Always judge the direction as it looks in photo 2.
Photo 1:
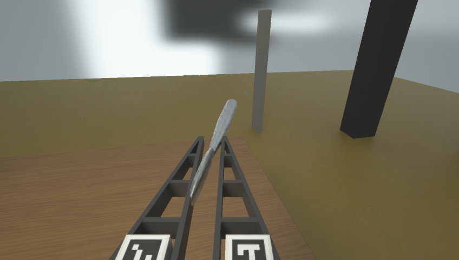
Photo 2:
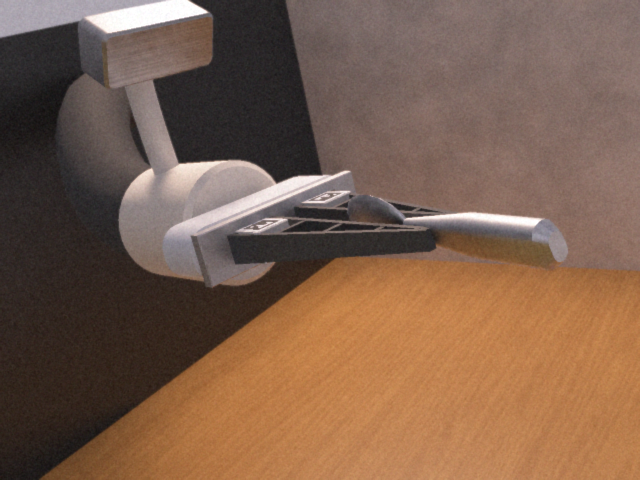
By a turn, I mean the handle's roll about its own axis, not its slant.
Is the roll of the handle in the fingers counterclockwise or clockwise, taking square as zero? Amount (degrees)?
counterclockwise, 15°
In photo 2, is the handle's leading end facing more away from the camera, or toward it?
toward
